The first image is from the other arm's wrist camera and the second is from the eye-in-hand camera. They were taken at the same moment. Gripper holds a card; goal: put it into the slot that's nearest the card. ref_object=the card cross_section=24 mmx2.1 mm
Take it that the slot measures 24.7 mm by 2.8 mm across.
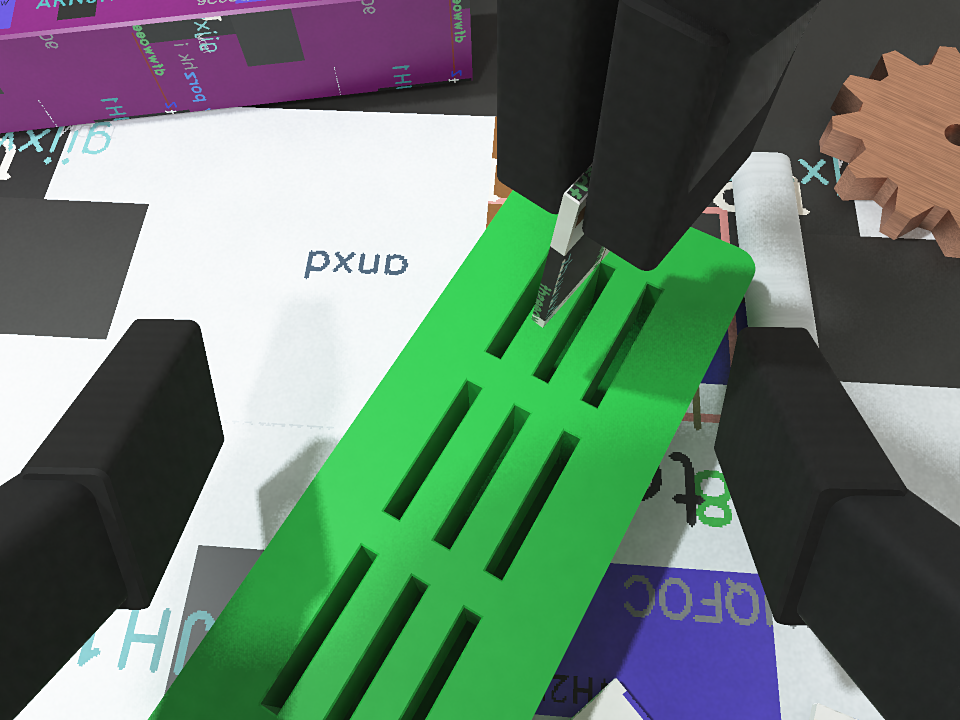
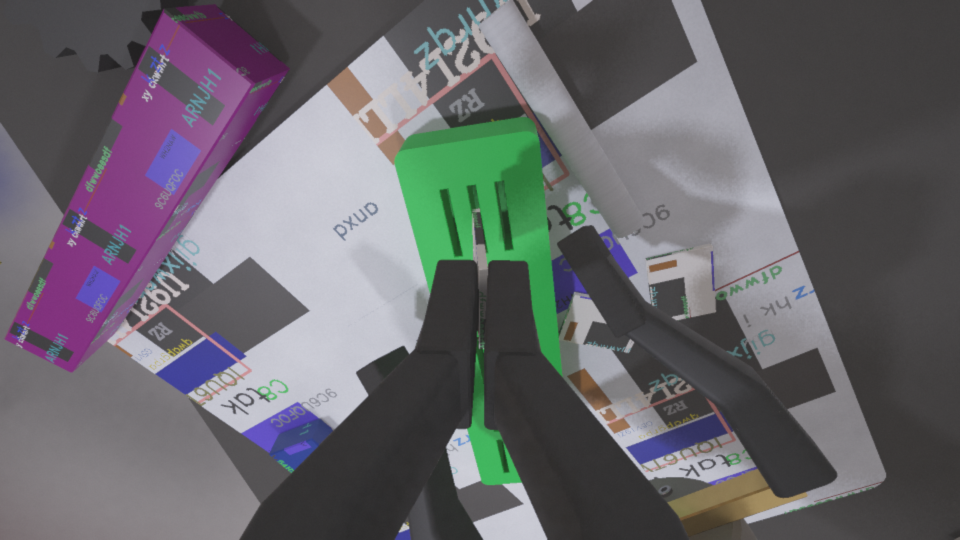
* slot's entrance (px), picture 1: [575, 319]
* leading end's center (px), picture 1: [586, 268]
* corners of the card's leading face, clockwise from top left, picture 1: [627, 211], [638, 219], [542, 328], [531, 319]
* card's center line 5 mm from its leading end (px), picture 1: [592, 251]
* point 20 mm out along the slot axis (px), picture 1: [587, 252]
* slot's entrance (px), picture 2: [477, 220]
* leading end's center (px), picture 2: [476, 245]
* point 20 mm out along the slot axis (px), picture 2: [475, 251]
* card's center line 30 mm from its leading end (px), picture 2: [482, 306]
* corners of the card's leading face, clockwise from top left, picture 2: [472, 208], [479, 208], [480, 278], [473, 279]
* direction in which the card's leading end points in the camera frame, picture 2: [-0.06, -0.55, 0.83]
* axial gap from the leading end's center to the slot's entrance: 16.3 mm
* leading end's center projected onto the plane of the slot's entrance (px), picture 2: [478, 221]
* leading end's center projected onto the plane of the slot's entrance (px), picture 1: [576, 321]
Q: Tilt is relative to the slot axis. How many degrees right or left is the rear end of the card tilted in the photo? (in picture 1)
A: 5° right.
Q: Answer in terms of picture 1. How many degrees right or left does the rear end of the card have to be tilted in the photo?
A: 5° left.
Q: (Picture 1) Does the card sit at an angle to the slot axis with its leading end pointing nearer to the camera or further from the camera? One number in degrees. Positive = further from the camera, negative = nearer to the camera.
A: 3
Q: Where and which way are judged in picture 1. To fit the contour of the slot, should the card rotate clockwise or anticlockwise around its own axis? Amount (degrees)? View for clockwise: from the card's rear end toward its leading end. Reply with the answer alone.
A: anticlockwise, 9°
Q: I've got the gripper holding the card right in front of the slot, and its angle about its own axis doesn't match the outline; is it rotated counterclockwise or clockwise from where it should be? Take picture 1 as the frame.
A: It's rotated 9° clockwise from where it should be.
